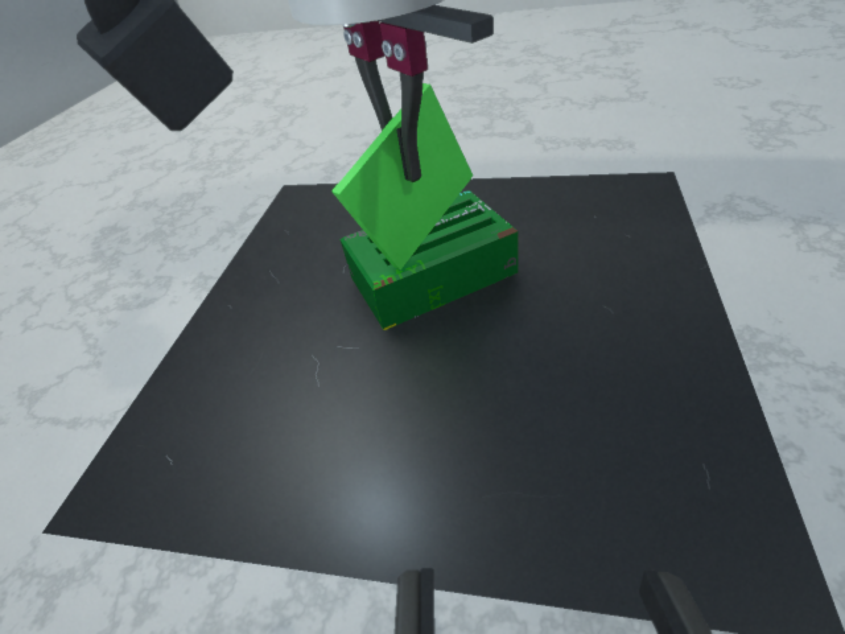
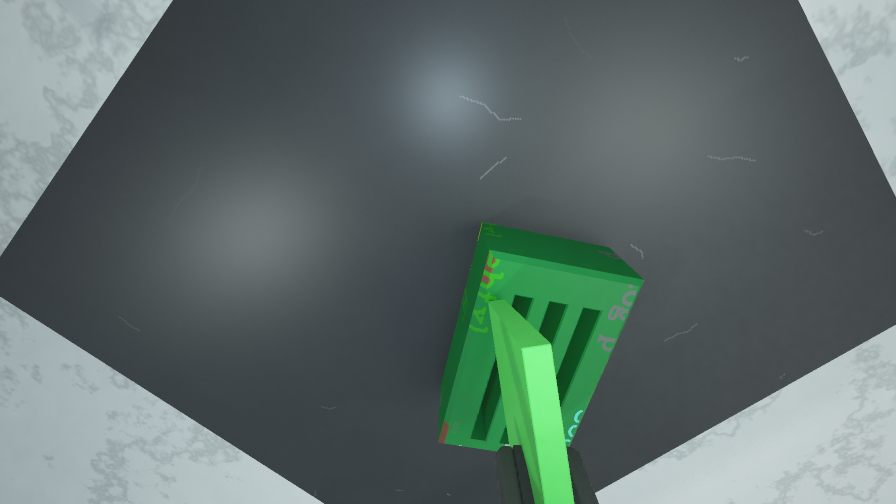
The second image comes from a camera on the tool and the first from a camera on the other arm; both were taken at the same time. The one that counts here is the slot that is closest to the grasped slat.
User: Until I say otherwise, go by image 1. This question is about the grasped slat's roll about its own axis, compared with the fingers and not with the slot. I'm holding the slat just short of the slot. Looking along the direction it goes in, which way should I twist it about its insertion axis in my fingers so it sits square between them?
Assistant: Clockwise
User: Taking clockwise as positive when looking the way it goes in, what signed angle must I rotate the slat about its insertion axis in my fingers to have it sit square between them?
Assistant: 9.1°
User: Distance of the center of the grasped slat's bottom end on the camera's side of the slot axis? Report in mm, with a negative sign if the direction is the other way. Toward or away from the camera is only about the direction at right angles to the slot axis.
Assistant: -1.1
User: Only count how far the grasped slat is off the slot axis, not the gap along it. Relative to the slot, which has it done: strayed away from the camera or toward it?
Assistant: away
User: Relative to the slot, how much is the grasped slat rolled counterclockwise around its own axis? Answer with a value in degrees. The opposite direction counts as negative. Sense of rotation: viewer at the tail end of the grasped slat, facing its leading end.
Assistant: 20.2
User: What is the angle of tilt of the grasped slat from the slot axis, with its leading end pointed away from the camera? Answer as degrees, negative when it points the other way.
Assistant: 12.5
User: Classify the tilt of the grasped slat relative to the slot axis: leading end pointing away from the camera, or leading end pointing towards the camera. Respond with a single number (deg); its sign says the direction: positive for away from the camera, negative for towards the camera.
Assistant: 12.5
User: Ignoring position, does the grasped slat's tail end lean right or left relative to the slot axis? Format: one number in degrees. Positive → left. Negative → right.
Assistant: 17.6
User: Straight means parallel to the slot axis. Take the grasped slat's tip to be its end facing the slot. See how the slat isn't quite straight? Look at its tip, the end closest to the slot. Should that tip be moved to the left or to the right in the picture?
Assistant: Left
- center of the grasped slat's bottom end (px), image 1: (434, 220)
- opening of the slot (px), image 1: (441, 240)
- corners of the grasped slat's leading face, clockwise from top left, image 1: (466, 173), (473, 175), (400, 270), (393, 267)
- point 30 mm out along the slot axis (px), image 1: (435, 192)
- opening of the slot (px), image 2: (498, 375)
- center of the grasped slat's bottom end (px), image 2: (510, 397)
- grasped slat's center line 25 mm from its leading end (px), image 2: (524, 433)
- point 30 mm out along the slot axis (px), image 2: (511, 443)
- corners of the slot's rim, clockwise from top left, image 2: (515, 295), (532, 299), (485, 442), (470, 439)
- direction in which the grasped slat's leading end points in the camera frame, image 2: [0.00, -0.01, 1.00]
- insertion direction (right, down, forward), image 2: [0.00, -0.38, 0.93]
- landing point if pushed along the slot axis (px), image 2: (505, 372)
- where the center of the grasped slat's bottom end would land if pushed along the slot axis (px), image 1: (436, 239)
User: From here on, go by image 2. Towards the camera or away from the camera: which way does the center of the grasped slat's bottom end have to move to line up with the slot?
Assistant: away
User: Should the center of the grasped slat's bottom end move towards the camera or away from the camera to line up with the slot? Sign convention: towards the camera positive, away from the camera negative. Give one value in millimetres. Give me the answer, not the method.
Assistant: -0.9
